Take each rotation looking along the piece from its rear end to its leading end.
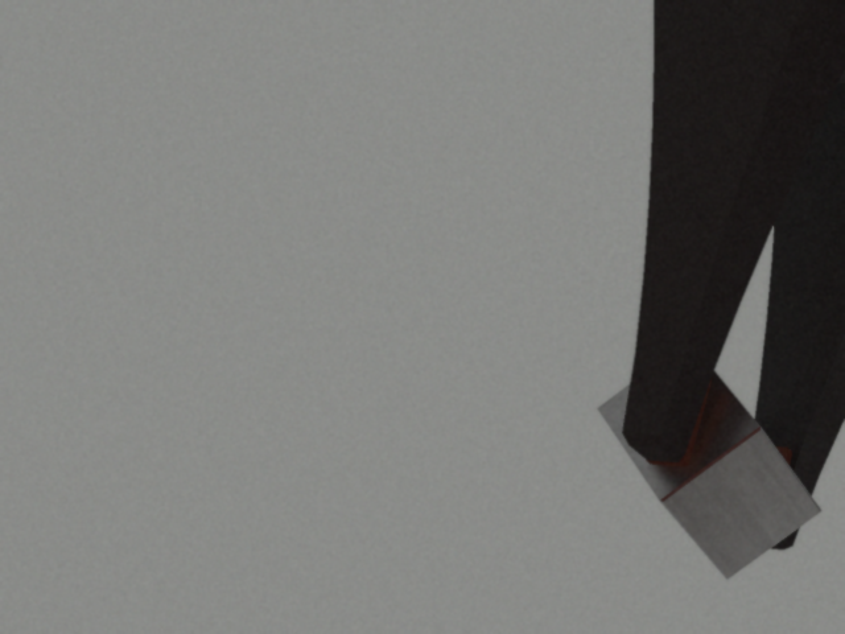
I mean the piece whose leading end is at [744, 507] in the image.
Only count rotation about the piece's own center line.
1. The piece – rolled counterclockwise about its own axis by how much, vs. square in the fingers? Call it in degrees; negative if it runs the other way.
7
